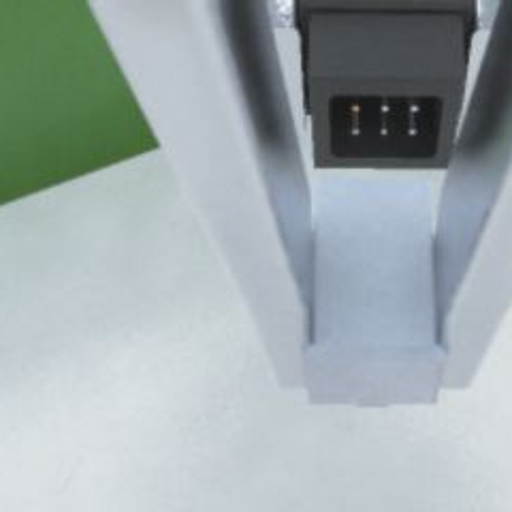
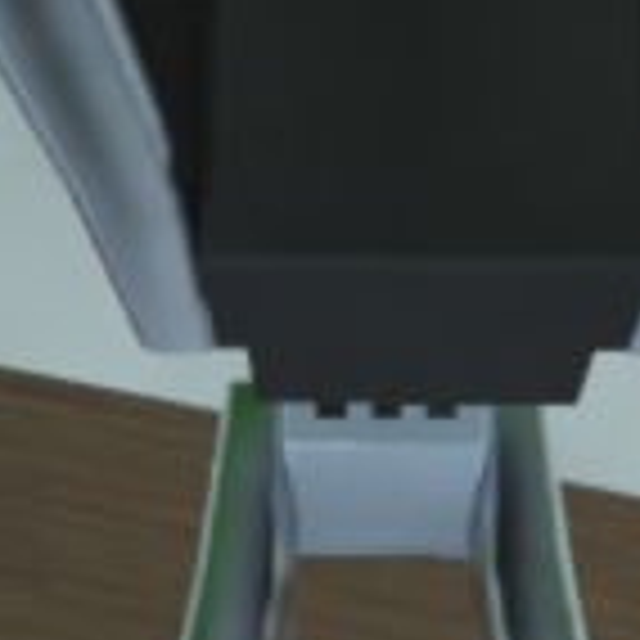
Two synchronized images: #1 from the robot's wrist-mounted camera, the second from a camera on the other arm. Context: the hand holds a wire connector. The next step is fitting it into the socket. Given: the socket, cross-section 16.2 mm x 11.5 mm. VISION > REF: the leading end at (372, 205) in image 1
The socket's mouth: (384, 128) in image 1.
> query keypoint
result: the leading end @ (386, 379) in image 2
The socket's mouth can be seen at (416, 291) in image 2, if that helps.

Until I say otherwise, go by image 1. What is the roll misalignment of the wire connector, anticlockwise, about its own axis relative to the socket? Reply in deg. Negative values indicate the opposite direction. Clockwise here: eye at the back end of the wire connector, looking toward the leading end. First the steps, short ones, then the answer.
Across its leading end, its midline runs from (316, 204) to (428, 205)
Matched to the socket, that would run from (316, 204) to (428, 205)
So it's rolled about 0°
=> 0

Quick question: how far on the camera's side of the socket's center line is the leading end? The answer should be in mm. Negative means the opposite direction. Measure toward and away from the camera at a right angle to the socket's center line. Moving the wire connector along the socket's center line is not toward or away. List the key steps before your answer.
Image 1: leading end at (372, 205), socket at (384, 128)
Image 2: leading end at (386, 379), socket at (416, 291)
Let g be the gap along the axis, d the offset away from image 1's camera, and s the offset to the right in image 1
s ≈ -1.9 mm
In image 1 it looks 9.6 mm out along the axis: 0.7 g + 0.72 d + 0.01 s = 9.6
In image 2 it looks 6.7 mm out along the axis: 0.43 g - 0.9 d - 0.01 s = 6.7
Solving: g = 14.3 mm, d = -0.6 mm
=> 0.6

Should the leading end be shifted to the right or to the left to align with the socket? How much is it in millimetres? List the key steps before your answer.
Leading end at (372, 205), socket at (384, 128)
Gap along the axis ≈ 14.3 mm
Pushed straight in, it lands at (371, 125)
Its miss has a component of 12.8 px to the left
Scale that way ≈ 6.88 px/mm
Offset = 12.8 / 6.88 = 1.9 mm
=> Right, 1.9 mm
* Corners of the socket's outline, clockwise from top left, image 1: (328, 94), (444, 96), (436, 158), (330, 157)
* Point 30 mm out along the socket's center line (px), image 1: (387, 302)
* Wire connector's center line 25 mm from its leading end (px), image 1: (373, 362)
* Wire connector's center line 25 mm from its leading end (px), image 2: (383, 485)
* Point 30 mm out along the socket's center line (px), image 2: (406, 444)
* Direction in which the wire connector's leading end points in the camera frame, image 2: [-0.01, -0.24, -0.97]
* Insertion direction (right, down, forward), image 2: [-0.01, -0.24, -0.97]
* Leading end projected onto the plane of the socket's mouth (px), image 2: (388, 298)
